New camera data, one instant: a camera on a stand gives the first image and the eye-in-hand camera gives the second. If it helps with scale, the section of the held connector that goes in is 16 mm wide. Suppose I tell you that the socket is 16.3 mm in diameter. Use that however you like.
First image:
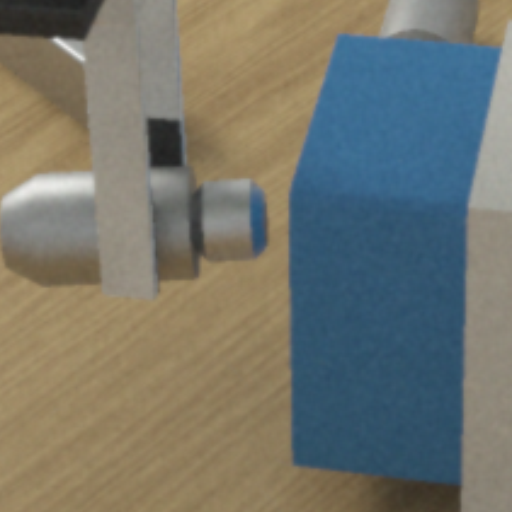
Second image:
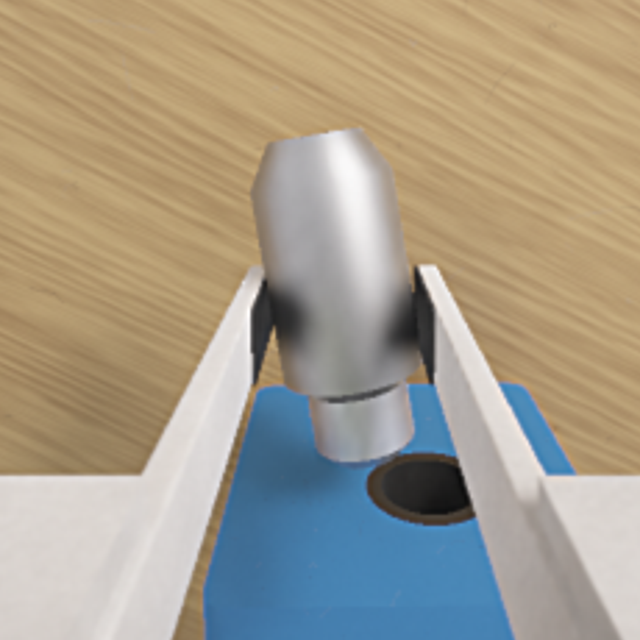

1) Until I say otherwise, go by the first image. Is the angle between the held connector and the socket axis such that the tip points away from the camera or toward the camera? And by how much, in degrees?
5° away

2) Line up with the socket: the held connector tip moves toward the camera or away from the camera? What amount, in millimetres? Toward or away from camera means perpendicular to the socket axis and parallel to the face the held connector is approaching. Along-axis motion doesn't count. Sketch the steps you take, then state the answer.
The first image: tip at (265, 218), socket at (319, 210)
The second image: tip at (367, 451), socket at (429, 485)
Let g be the gap along the axis, d the offset away from the first image's camera, and s the offset downward in the first image
s ≈ 2.7 mm
In the first image it looks 10.4 mm out along the axis: 0.99 g - 0.14 d = 10.4
In the second image it looks -9.9 mm across the axis (right is positive): 0.73 d - 0.68 s = -9.9
Solving: g = 8.9 mm, d = -11.0 mm
=> 11.0 mm away

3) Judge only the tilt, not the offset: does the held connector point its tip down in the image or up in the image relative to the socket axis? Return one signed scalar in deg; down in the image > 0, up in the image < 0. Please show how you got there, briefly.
Tip at (265, 218)
50 mm back along its center line: (13, 231)
If it were straight, that would be at (18, 194)
The difference has a component of 37.5 px down in the image
At about 5.05 px/mm, that's 37.5 / 5.05 = 7.4 mm
Its back end leans asin(7.4 / 50) = 9° that way, so its tip points up in the image
=> -9
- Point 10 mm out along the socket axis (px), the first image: (270, 205)
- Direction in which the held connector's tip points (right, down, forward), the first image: [0.99, -0.06, -0.09]
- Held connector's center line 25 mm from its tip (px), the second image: (341, 300)
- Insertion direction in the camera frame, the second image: [0.01, 0.99, 0.17]
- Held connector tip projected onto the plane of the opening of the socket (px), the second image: (367, 501)
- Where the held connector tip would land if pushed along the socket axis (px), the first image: (310, 223)
